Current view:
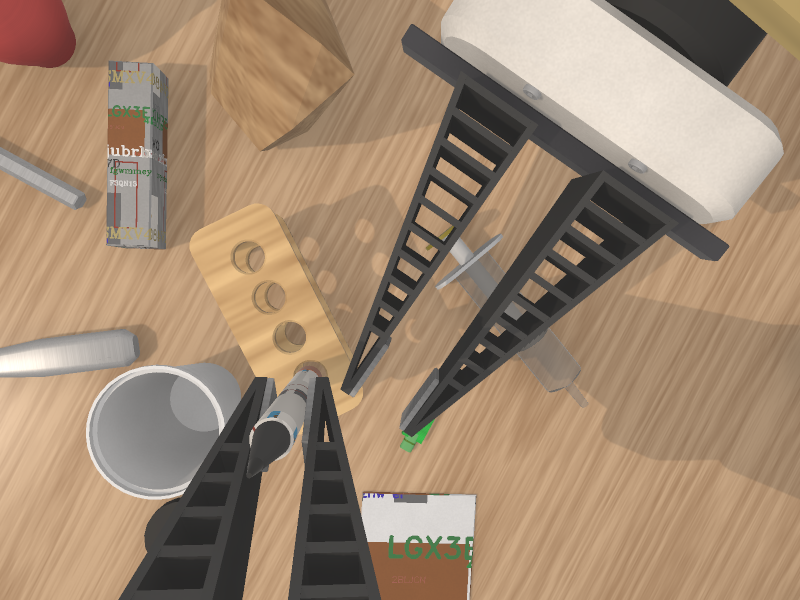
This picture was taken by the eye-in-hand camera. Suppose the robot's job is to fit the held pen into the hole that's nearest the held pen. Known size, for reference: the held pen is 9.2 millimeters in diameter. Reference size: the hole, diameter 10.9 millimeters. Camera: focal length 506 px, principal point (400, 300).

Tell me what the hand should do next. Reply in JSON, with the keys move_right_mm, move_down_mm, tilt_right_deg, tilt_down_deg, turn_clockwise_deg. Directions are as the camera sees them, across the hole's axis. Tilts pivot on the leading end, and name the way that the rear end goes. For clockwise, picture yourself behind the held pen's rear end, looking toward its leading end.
{"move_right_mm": 0.5, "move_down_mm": -0.4, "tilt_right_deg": 0, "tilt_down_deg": 0, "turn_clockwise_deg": 0}

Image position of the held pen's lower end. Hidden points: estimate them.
(309, 378)

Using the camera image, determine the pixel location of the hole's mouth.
(310, 377)

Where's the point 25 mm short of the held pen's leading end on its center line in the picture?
(299, 393)

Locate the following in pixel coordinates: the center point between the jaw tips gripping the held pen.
(293, 392)

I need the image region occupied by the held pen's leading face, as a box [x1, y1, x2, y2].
[298, 368, 319, 388]

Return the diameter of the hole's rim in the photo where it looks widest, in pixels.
31 px

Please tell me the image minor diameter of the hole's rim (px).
31 px

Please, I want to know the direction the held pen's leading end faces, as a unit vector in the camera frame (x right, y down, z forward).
[-0.07, -0.03, 1.00]

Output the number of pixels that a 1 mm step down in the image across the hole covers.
2.8

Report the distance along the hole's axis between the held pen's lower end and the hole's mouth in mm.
Can't tell exactly from nearly end-on: about 0 to 11 mm. A side view would help.

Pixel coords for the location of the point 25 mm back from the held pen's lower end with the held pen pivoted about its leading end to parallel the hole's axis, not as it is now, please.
(299, 394)

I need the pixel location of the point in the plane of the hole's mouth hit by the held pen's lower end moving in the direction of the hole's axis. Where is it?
(309, 378)
